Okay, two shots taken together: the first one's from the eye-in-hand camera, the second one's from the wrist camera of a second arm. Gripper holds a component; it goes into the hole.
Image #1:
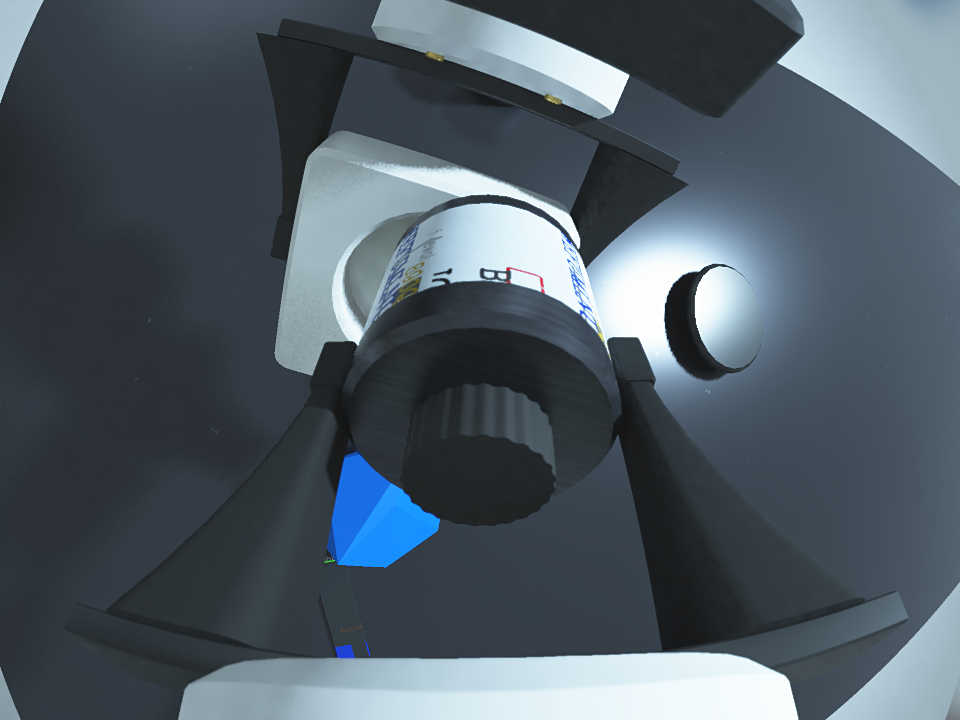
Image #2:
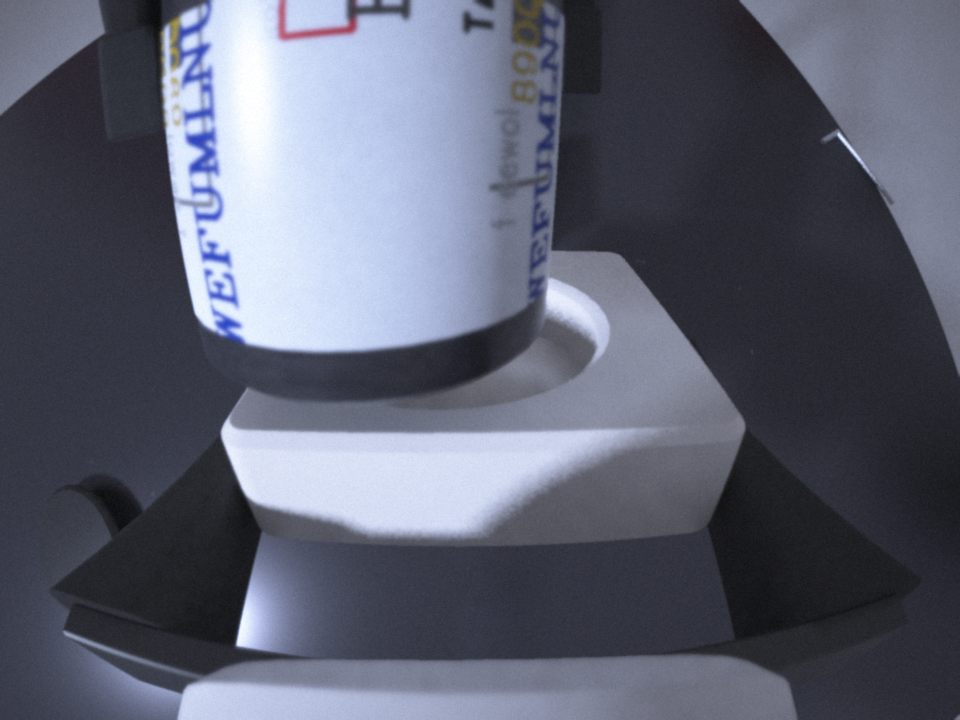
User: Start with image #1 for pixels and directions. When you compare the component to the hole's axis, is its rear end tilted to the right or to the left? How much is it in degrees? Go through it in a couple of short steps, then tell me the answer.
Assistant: Leading end at (486, 283)
50 mm back along its center line: (481, 406)
If it were straight, that would be at (490, 406)
The difference has a component of 9.5 px to the left
At about 4.78 px/mm, that's 9.5 / 4.78 = 2.0 mm
Its rear end leans asin(2.0 / 50) = 2° that way, so its leading end points to the right
Answer: 2° left
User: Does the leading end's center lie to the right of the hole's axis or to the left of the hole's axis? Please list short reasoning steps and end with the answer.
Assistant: Leading end at (486, 283), hole at (431, 305)
Gap along the axis ≈ 9.4 mm
Pushed straight in, it lands at (486, 268)
Its miss has a component of 53.0 px to the right
Scale that way ≈ 3.2 px/mm
Offset = 53.0 / 3.2 = 16.6 mm
Answer: right
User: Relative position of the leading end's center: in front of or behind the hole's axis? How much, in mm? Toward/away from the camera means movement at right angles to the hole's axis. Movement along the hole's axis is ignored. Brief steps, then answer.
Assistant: Image #1: leading end at (486, 283), hole at (431, 305)
Image #2: leading end at (372, 316), hole at (450, 316)
Let g be the gap along the axis, d the offset away from image #1's camera, and s the offset to the right in image #1
s ≈ 16.6 mm
In image #1 it looks -8.5 mm out along the axis: 0.55 g + 0.83 d - 0.08 s = -8.5
In image #2 it looks 0.8 mm out along the axis: 0.91 g + 0.42 d - 0.09 s = 0.8
Solving: g = 9.4 mm, d = -14.9 mm
Answer: 14.9 mm in front
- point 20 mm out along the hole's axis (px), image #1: (425, 343)
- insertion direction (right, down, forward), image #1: [-0.01, -0.64, 0.77]
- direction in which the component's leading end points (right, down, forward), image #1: [0.03, -0.63, 0.77]
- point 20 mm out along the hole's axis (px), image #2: (446, 222)
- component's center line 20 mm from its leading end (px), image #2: (365, 197)
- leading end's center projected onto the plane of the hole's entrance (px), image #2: (378, 364)
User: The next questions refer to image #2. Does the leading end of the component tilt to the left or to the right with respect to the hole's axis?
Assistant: left
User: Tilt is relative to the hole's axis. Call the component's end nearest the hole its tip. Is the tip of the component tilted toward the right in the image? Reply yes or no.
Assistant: no
